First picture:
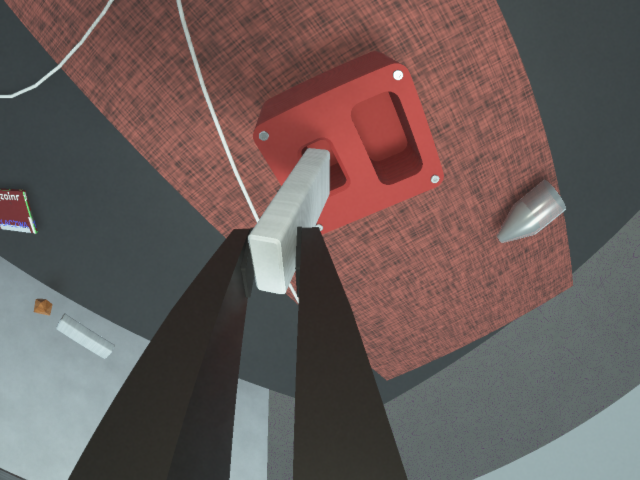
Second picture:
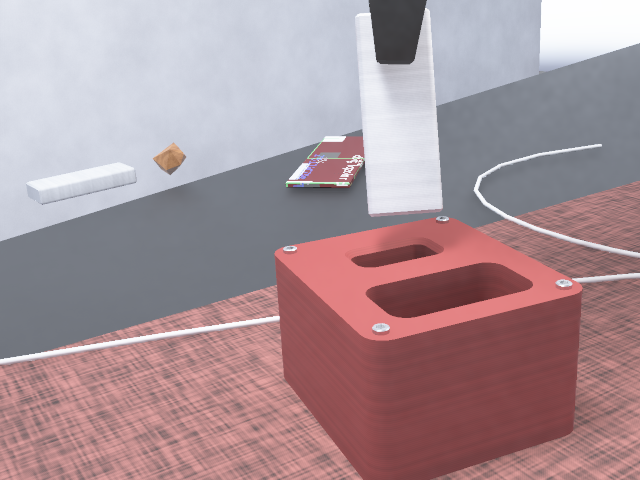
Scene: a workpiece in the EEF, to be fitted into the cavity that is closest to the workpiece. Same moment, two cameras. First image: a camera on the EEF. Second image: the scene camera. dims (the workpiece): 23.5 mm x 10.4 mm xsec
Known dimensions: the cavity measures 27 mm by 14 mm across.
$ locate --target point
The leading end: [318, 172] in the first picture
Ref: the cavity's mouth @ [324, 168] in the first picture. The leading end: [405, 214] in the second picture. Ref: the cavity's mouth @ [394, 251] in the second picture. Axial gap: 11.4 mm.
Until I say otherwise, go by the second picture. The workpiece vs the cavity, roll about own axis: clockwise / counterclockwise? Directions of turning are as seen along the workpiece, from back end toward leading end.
Clockwise

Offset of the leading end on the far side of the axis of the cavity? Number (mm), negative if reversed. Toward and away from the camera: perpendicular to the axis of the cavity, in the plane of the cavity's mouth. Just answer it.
3.6

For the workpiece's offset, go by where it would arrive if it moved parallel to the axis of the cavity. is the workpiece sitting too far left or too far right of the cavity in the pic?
too far right

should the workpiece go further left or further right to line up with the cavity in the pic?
further left

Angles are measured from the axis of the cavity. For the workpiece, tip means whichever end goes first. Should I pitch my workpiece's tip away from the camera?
Yes.

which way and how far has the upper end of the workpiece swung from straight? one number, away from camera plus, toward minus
+17.5°
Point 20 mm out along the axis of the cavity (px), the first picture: [327, 188]
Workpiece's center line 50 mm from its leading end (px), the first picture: [280, 241]
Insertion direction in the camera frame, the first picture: [-0.06, -0.60, 0.80]
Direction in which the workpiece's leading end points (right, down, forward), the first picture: [0.25, -0.61, 0.75]
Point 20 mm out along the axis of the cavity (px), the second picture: [393, 192]
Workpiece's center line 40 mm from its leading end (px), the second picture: [396, 88]
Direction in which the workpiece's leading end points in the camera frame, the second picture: [0.07, 1.00, 0.04]
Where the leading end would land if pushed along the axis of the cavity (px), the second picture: [405, 247]
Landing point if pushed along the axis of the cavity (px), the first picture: [317, 161]

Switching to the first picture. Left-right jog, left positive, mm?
-2.9 mm

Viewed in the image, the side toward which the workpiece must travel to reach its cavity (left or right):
Right
